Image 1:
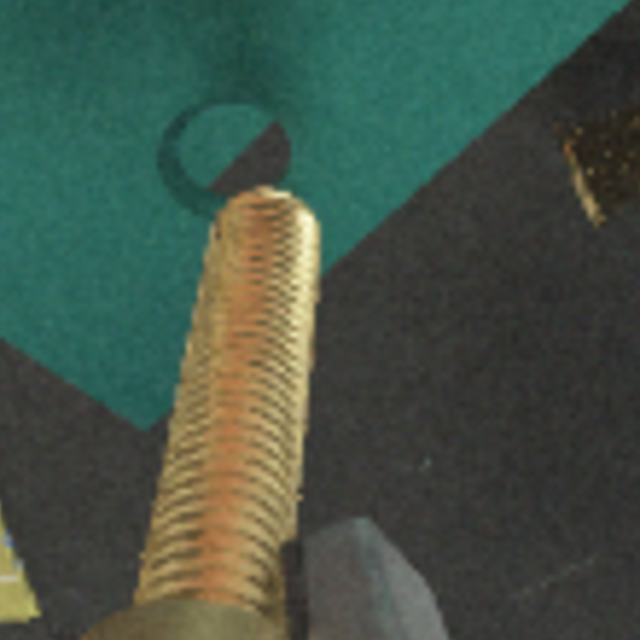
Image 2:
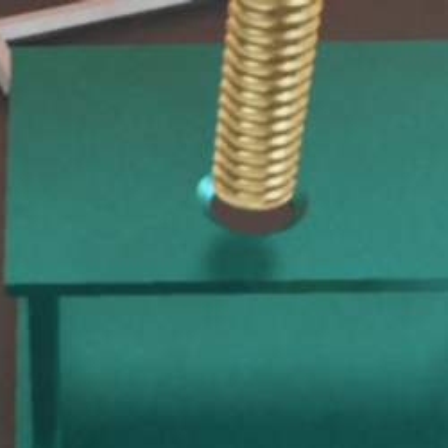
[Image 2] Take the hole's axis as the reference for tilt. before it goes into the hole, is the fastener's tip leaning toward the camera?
yes

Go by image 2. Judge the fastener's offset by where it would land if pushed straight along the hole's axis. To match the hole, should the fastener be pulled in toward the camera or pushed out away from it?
Pushed out
